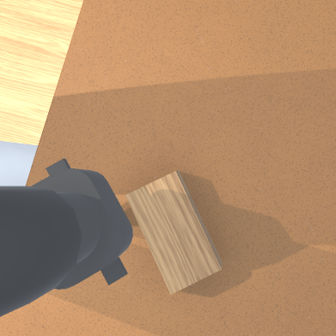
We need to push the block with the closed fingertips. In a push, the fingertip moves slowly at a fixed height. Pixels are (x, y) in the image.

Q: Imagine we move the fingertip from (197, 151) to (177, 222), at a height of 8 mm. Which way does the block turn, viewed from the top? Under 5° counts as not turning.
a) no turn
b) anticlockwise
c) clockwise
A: b
